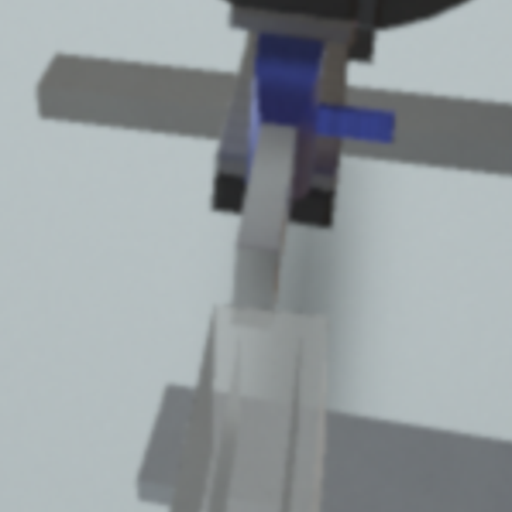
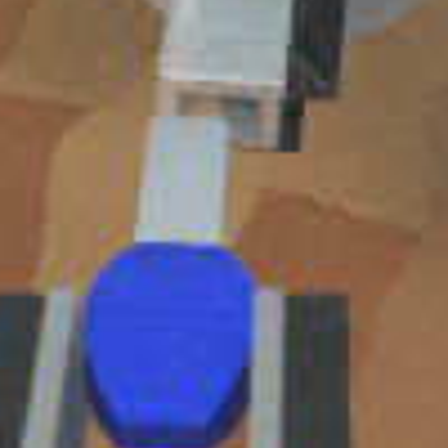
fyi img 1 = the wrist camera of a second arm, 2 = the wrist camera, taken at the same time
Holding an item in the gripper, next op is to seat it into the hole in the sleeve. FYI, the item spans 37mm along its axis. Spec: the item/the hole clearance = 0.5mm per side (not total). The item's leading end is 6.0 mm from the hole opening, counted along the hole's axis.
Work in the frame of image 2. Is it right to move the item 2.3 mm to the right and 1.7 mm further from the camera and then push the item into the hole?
No. Swing the item's back end 2 degrees to the left, pivoting on its tip. Turn it 3 degrees clockwise, as seen from its back end. Then make that move, and push it straight in.

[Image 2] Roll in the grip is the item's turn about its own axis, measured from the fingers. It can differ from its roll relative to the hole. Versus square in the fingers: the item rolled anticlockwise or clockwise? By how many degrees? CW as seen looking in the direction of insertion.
2 degrees clockwise
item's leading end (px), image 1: (253, 288)
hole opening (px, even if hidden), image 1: (270, 377)
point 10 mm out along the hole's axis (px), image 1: (283, 280)
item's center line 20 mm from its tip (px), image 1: (278, 145)
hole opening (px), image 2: (218, 113)
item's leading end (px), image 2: (189, 133)
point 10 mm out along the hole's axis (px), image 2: (209, 179)
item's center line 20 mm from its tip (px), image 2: (176, 281)
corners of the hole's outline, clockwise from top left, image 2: (177, 91), (262, 98), (260, 134), (175, 127)
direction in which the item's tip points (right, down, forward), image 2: [0.00, -0.61, 0.79]
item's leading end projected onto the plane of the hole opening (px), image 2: (195, 94)
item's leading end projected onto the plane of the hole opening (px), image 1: (243, 347)

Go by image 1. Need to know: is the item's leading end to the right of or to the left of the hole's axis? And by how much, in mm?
2.1 mm left
